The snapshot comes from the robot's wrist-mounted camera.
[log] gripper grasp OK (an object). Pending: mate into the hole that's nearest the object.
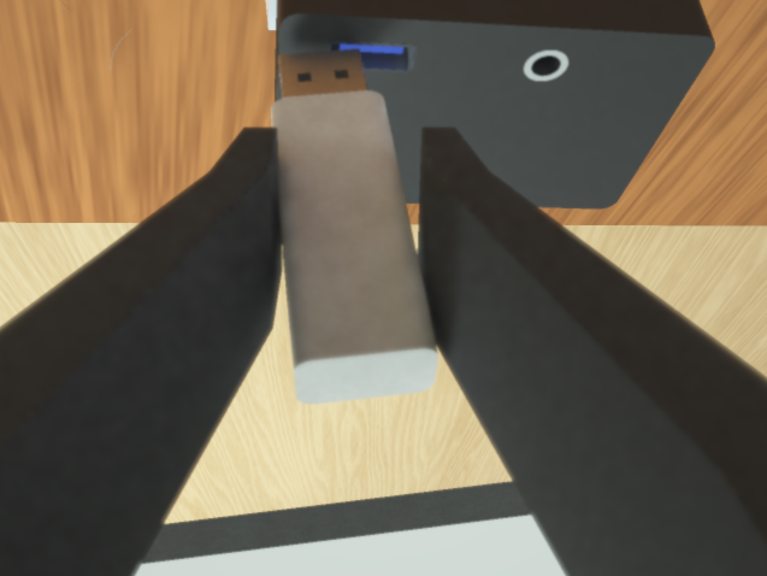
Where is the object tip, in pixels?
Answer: [319, 62]
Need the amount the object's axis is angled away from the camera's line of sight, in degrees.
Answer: 39
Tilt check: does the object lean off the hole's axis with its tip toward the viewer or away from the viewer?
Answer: away
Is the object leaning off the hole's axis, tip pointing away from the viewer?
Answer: yes
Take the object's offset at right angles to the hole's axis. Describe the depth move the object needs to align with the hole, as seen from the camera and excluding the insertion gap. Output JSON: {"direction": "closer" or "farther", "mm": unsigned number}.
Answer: {"direction": "farther", "mm": 2}
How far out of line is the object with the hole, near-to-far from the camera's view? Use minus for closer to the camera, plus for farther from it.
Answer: -2 mm
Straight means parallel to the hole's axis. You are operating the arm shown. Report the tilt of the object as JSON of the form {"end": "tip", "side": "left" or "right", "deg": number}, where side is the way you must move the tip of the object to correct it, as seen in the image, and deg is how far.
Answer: {"end": "tip", "side": "right", "deg": 5}
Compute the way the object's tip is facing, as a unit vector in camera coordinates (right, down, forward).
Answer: [-0.12, -0.76, 0.63]
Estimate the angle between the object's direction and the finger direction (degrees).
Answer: 27
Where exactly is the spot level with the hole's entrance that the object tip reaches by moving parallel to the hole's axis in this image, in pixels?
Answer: [319, 51]
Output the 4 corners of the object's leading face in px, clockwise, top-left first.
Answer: [278, 53], [359, 47], [359, 71], [280, 77]
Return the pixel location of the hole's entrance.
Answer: [371, 56]
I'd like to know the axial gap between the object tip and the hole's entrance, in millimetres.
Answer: 2
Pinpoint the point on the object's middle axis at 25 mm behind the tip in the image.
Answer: [338, 186]
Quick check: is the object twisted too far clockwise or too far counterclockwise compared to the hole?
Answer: counterclockwise
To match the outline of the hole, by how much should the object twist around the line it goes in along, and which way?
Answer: Clockwise, 6°.
